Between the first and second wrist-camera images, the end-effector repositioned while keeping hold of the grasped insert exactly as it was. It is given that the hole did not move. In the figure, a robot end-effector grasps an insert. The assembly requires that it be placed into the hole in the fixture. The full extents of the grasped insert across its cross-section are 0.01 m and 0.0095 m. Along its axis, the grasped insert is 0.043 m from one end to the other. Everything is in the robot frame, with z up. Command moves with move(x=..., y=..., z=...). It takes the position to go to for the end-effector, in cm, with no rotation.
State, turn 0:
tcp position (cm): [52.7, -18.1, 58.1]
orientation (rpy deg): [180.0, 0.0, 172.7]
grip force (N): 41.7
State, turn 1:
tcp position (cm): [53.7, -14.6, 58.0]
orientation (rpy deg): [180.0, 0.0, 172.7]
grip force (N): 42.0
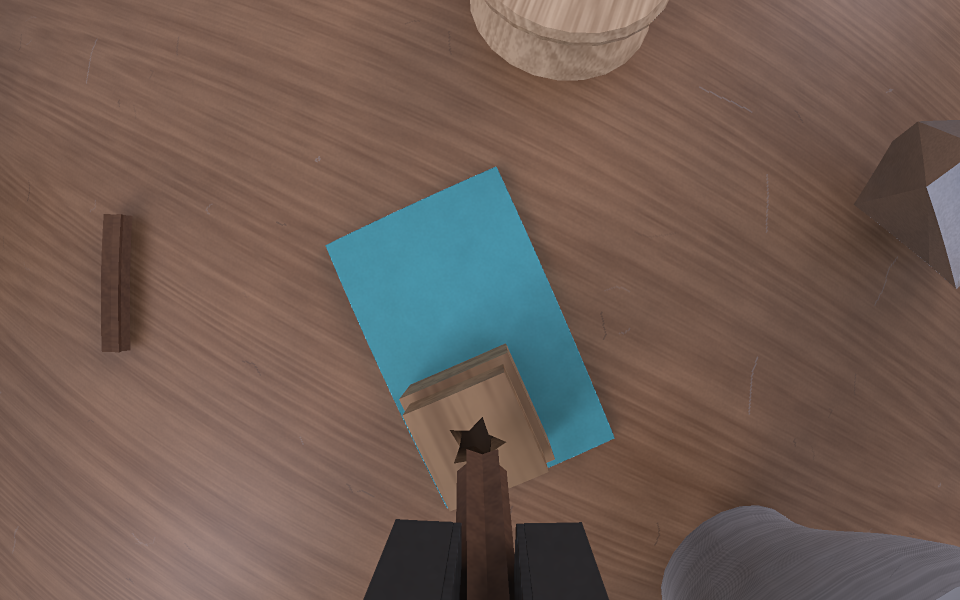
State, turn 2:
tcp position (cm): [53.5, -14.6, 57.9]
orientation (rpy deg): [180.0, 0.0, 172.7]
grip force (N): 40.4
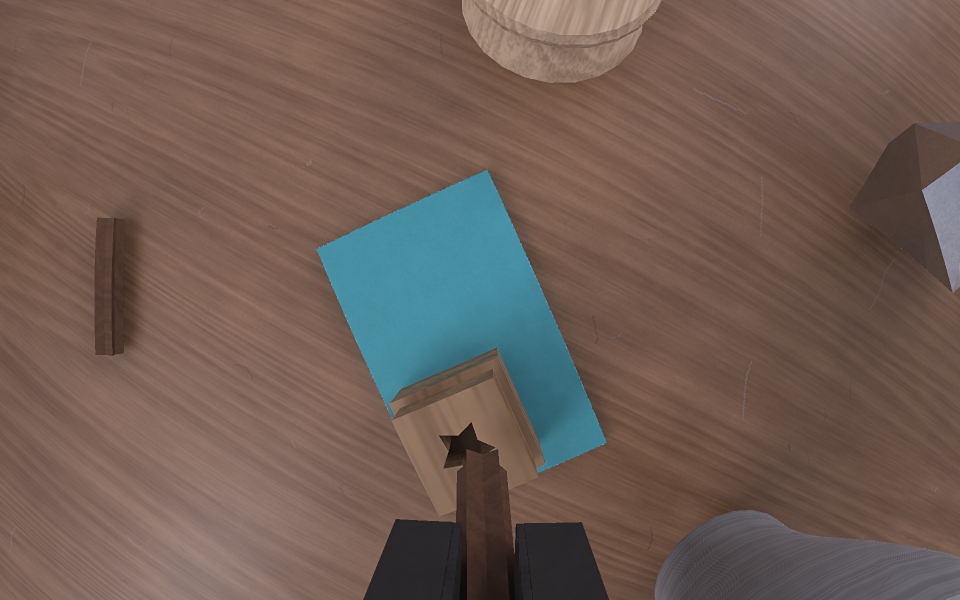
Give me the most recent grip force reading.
40.4 N

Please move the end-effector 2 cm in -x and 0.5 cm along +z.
move(x=51.5, y=-14.6, z=58.4)

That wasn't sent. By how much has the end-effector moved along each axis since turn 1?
[-0.2, 0.0, -0.1]
